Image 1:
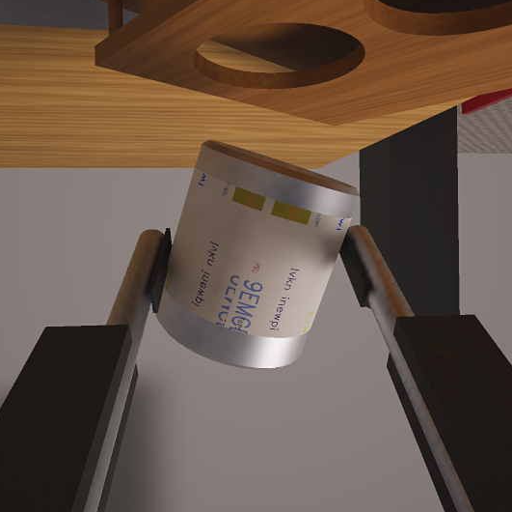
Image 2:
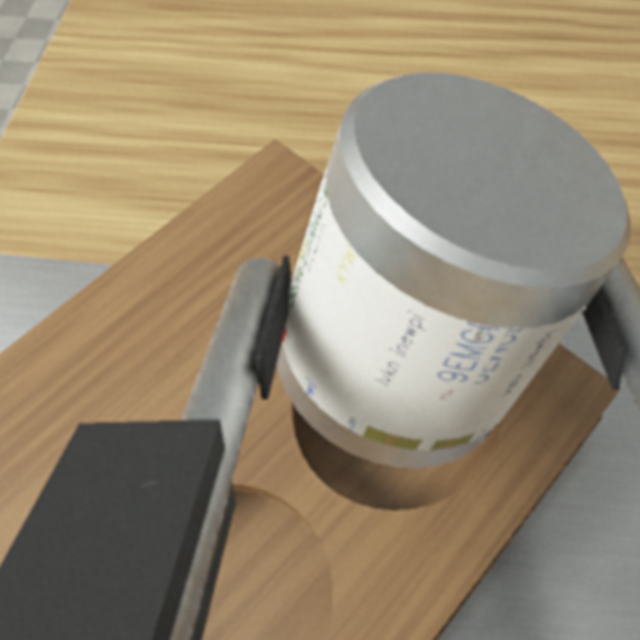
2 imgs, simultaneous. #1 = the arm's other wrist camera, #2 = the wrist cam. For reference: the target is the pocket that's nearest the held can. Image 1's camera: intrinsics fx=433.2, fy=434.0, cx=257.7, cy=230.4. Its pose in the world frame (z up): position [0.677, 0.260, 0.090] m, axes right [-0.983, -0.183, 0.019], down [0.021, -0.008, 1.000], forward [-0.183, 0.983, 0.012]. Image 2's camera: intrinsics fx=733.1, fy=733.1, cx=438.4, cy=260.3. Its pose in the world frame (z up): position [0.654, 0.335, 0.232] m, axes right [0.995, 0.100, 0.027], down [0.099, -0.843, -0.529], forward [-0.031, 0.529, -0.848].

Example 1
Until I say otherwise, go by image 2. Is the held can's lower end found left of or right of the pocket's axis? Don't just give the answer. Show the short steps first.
Leading end at (393, 362), pocket at (398, 402)
Gap along the axis ≈ 36.7 mm
Pushed straight in, it lands at (396, 415)
Its miss has a component of 2.6 px left
Scale that way ≈ 3.5 px/mm
Offset = 2.6 / 3.5 = 0.7 mm
Final answer: left
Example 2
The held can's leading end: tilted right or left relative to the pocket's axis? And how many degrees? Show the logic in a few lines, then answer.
Leading end at (393, 362)
50 mm back along its center line: (466, 217)
If it were straight, that would be at (385, 251)
The difference has a component of 85.0 px right
At about 5.23 px/mm, that's 85.0 / 5.23 = 16.3 mm
Its tail end leans asin(16.3 / 50) = 19° that way, so its leading end points left
Final answer: left, 19°
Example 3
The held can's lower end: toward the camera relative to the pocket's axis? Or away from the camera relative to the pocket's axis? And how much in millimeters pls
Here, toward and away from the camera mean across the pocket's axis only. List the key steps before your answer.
Image 2: leading end at (393, 362), pocket at (398, 402)
Image 1: leading end at (282, 163), pocket at (278, 62)
Let g be the gap along the axis, d the offset away from image 2's camera, and s the offset to the right in image 2
s ≈ -0.7 mm
In image 2 it looks 9.5 mm out along the axis: 0.36 g + 0.93 d = 9.5
In image 1 it looks 33.0 mm out along the axis: 0.94 g + 0.35 d - 0.02 s = 33.0
Solving: g = 36.6 mm, d = -3.9 mm
Final answer: toward, 3.9 mm
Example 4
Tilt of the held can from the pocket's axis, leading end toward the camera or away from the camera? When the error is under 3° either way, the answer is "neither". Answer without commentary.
toward
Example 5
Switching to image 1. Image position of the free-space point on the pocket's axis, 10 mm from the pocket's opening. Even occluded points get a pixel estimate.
(278, 90)
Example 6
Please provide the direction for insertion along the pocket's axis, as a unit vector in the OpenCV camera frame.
[-0.02, -1.00, -0.01]
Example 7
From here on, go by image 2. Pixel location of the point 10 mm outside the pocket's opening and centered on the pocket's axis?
(397, 388)
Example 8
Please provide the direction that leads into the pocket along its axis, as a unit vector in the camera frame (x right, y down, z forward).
[-0.03, 0.53, 0.85]
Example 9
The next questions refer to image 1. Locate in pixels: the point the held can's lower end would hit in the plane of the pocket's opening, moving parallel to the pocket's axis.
(280, 58)
